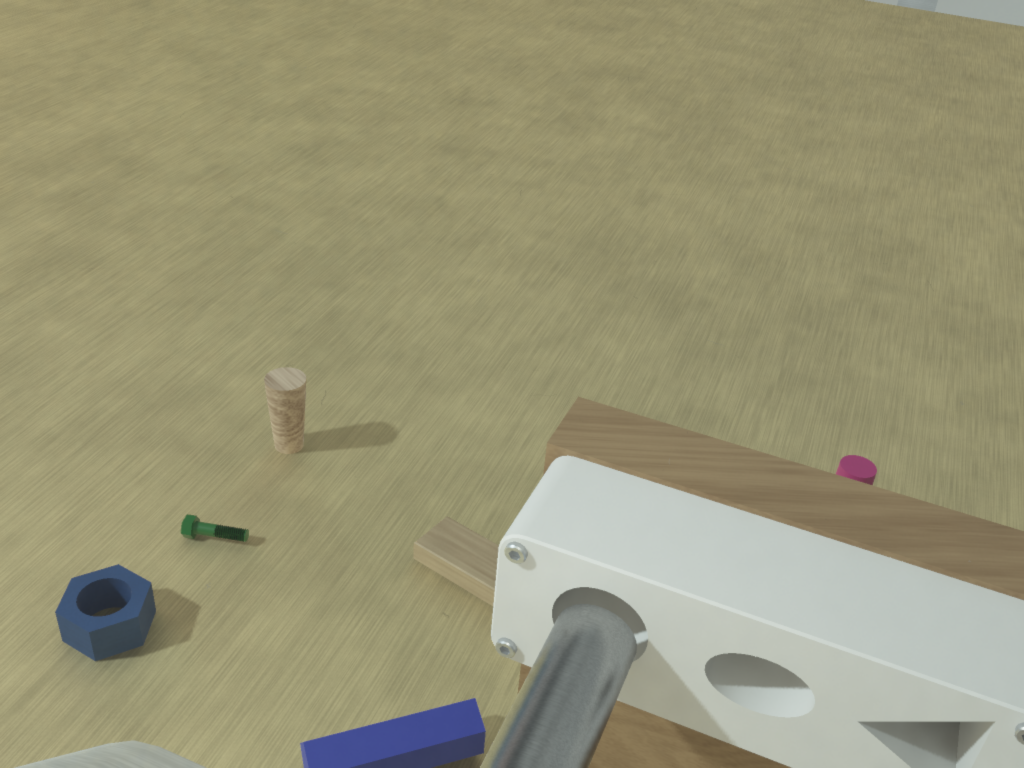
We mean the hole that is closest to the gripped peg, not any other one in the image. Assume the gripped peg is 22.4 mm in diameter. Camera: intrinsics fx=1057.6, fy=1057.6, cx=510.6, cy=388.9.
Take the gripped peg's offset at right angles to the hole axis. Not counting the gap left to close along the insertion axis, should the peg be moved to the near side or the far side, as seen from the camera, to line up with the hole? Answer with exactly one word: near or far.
near
